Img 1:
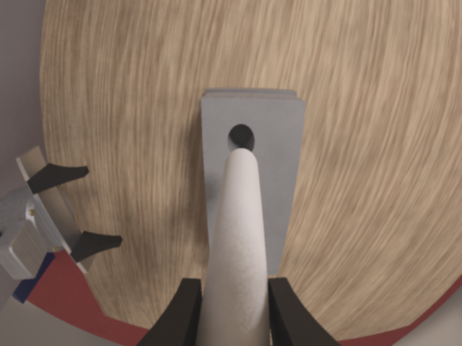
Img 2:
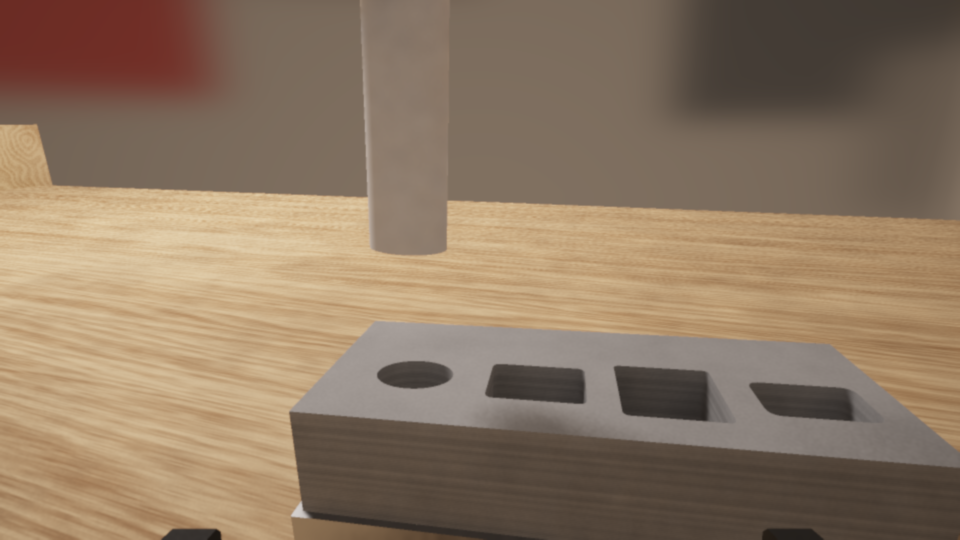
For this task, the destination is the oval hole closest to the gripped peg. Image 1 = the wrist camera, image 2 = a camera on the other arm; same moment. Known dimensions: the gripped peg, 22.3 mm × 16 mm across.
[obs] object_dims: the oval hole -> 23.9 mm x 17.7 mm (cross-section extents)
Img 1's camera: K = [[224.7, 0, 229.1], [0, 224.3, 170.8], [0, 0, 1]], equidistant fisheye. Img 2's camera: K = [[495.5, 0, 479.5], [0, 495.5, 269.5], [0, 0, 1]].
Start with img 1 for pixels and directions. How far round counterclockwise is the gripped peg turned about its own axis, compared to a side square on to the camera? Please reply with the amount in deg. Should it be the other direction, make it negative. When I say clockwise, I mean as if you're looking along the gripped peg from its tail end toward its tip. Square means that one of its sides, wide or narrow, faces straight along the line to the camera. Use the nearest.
0.3

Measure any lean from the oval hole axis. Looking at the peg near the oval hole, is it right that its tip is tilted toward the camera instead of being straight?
Yes

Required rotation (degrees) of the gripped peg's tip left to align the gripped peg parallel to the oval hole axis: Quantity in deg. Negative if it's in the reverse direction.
1.1

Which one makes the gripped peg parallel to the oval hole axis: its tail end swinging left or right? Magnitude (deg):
1.1° right
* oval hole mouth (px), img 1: [241, 141]
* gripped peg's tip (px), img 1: [241, 169]
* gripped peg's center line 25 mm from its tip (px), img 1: [240, 201]
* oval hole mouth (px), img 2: [415, 374]
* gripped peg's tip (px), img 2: [408, 247]
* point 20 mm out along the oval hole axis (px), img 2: [411, 313]
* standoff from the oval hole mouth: 40.2 mm
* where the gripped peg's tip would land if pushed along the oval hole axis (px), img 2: [415, 374]
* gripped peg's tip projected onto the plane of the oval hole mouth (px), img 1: [240, 142]

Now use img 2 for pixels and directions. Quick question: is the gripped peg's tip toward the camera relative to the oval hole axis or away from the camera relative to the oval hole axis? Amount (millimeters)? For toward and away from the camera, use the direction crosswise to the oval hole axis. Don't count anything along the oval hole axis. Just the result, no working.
0.1 mm toward
